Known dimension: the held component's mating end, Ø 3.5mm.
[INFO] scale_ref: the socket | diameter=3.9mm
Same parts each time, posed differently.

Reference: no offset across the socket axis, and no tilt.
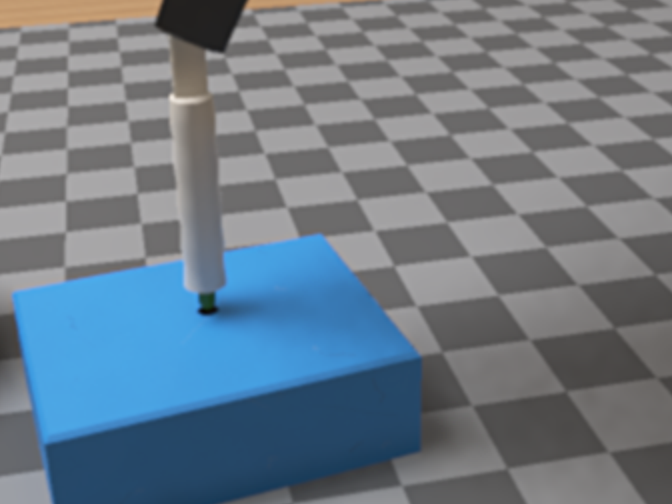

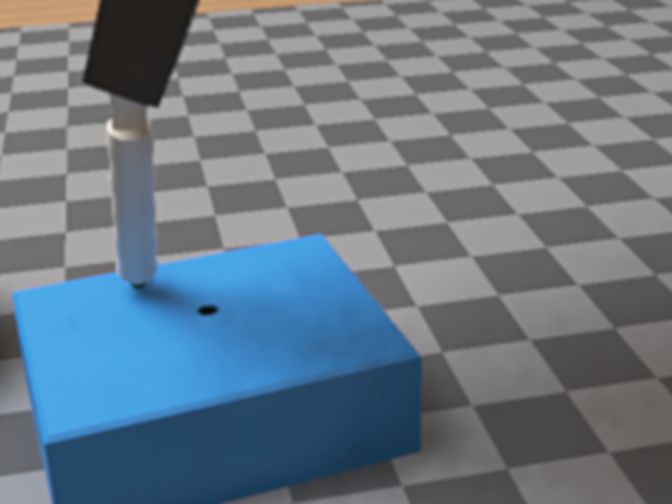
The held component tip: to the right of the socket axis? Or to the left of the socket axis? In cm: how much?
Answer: Left, 1.32 cm
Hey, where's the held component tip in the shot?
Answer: (138, 284)

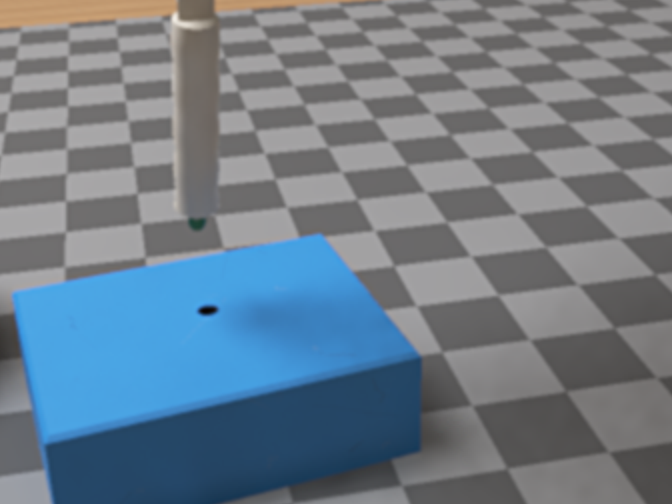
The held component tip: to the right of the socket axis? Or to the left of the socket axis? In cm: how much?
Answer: Left, 0.08 cm
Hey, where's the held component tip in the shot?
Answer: (197, 227)

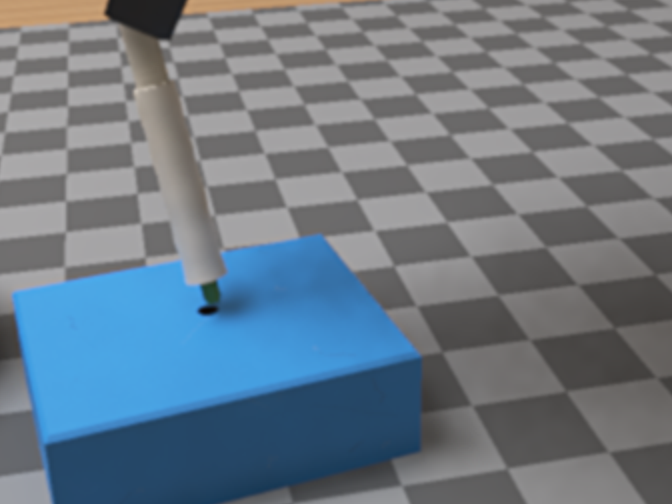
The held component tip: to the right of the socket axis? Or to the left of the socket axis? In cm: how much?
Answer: Right, 0.12 cm
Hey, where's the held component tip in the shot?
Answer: (213, 301)

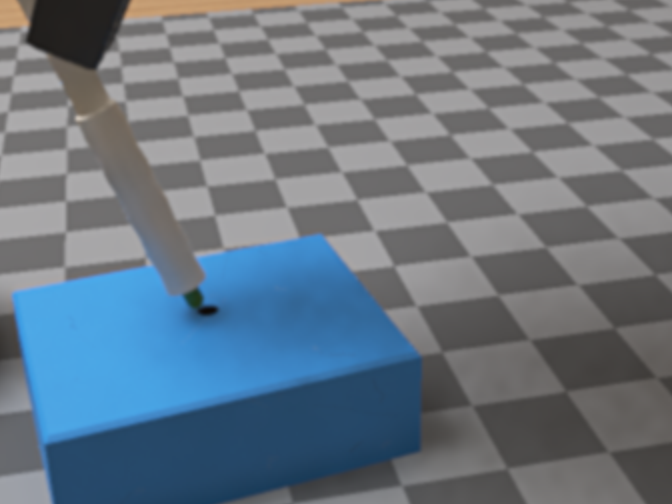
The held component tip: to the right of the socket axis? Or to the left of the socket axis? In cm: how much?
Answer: Left, 0.19 cm
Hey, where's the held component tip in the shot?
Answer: (197, 304)

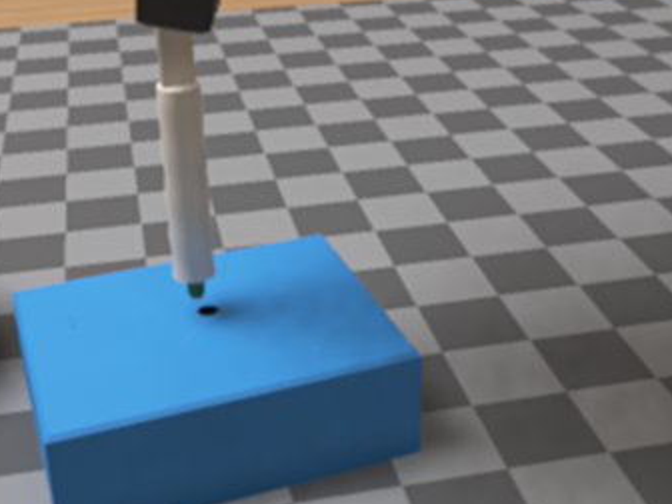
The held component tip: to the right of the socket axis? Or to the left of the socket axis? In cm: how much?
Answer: Left, 0.19 cm
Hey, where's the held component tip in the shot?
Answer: (196, 295)

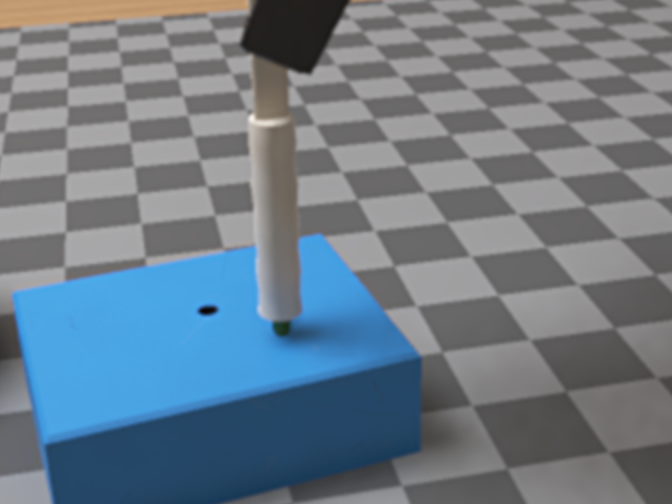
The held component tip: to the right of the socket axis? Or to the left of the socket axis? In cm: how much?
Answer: Right, 1.38 cm
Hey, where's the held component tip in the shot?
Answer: (281, 333)

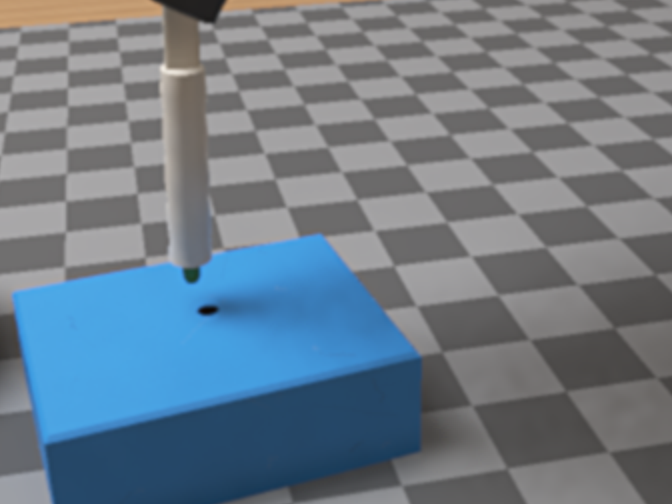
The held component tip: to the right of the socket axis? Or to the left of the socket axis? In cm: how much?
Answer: Left, 0.26 cm
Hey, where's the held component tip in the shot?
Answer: (192, 280)
